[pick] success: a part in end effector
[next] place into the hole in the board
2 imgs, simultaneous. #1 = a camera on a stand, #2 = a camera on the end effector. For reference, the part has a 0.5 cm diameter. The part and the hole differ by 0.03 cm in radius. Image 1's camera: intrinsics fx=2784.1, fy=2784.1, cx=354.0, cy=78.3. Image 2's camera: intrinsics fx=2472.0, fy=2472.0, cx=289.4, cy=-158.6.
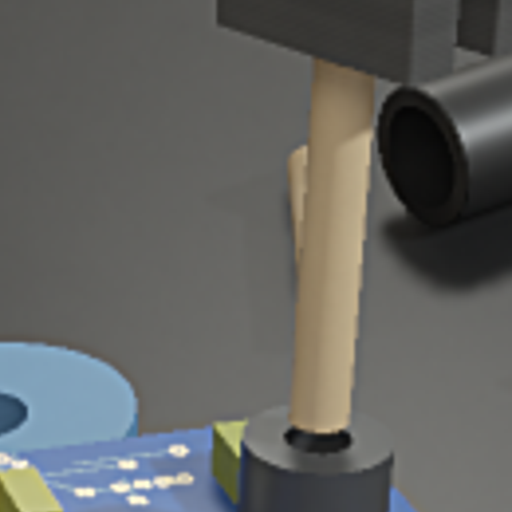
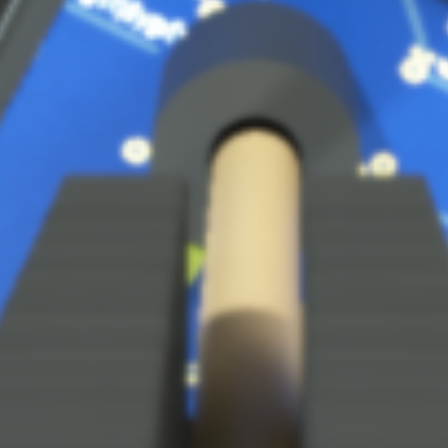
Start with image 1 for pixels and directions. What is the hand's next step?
It's lined up and straight, so push it straight in.
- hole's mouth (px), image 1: (318, 438)
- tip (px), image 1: (318, 418)
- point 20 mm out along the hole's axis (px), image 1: (334, 211)
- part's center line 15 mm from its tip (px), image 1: (331, 249)
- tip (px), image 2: (255, 173)
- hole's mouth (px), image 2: (255, 161)
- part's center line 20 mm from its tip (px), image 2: (250, 309)
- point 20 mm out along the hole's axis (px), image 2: (251, 295)
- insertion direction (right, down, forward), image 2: [0.00, -0.21, 0.98]
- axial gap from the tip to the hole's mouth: 1.7 mm
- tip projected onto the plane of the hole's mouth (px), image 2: (256, 163)
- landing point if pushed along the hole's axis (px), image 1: (317, 438)
